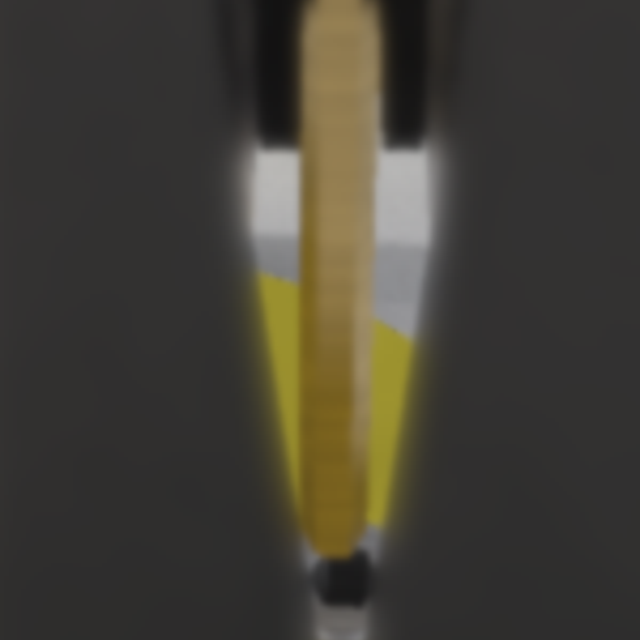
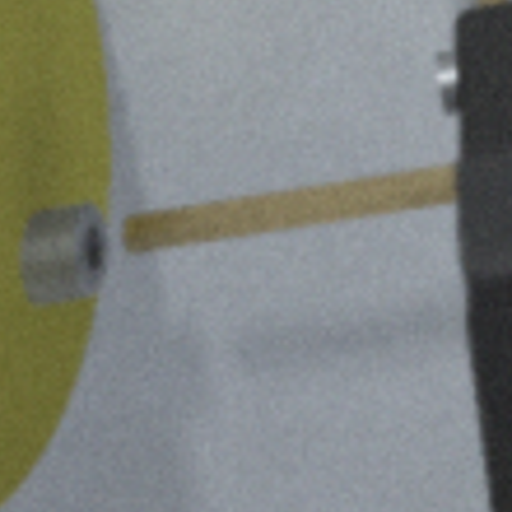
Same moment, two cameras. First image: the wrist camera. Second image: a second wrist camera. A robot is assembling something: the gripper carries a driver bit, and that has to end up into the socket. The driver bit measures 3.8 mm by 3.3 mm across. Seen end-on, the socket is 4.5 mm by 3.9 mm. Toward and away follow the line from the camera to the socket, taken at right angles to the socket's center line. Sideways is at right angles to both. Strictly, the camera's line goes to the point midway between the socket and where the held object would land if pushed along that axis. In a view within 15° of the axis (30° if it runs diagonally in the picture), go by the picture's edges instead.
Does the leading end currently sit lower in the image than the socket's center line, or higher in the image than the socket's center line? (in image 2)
Higher
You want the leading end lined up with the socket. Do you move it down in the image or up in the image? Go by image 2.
Down
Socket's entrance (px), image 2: [94, 248]
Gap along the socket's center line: 3.4 mm
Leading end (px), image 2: [127, 234]
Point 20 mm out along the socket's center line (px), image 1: [345, 333]
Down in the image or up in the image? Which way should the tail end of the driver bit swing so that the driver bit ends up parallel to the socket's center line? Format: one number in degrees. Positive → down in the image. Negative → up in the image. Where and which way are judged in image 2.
0
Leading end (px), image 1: [333, 533]
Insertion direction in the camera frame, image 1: [0.00, 0.82, 0.58]
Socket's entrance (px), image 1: [345, 576]
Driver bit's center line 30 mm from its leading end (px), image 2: [433, 185]
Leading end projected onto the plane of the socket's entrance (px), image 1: [333, 571]
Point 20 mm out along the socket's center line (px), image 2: [296, 214]
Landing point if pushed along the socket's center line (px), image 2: [93, 239]
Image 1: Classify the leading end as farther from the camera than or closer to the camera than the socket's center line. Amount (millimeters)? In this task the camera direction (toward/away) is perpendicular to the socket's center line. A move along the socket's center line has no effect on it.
Farther, 0.3 mm
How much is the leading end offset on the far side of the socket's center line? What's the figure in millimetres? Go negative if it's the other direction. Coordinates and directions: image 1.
0.3
